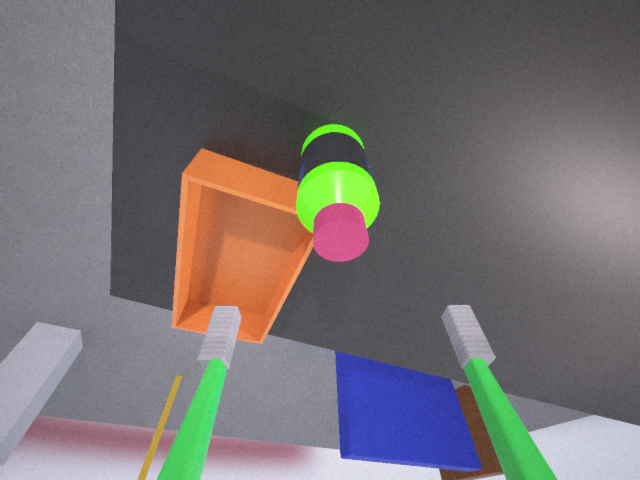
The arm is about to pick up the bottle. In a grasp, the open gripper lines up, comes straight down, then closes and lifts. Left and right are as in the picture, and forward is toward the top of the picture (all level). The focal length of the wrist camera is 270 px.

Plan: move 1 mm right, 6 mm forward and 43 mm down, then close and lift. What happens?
It's held firmly, and lifts cleanly.

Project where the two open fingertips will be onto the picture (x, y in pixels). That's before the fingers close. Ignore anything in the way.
(258, 231) and (420, 231)

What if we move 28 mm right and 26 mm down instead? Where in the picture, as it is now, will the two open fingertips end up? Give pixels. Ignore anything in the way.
(309, 264) and (481, 263)

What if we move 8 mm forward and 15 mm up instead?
(226, 335) and (464, 334)

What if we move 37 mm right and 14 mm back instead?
(328, 328) and (516, 327)

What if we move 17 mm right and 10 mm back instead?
(284, 325) and (476, 324)

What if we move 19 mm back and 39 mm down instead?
(261, 271) and (409, 271)

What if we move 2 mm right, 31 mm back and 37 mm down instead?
(267, 286) and (409, 286)

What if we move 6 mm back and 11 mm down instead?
(247, 298) and (431, 298)
